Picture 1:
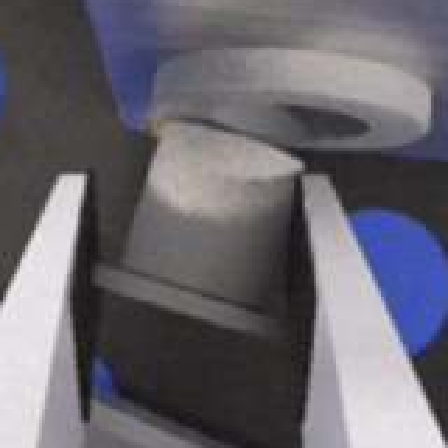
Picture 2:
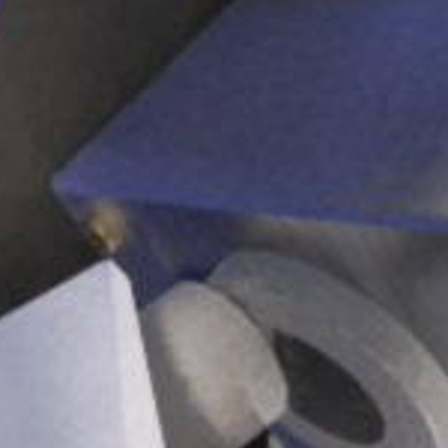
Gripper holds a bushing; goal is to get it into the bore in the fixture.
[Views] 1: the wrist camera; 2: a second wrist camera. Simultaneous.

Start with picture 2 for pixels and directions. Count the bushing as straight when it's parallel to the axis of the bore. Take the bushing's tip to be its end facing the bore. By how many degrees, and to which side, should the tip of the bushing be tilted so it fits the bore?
10° to the left
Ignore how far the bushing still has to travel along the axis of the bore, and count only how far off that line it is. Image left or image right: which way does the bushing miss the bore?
Image left
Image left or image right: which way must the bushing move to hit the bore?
Image right
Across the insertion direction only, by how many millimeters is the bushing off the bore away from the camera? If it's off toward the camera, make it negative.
+2 mm
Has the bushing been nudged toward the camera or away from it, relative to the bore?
Away from it
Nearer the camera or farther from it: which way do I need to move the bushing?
Nearer the camera.
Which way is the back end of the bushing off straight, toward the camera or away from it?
Toward the camera, by 6°.
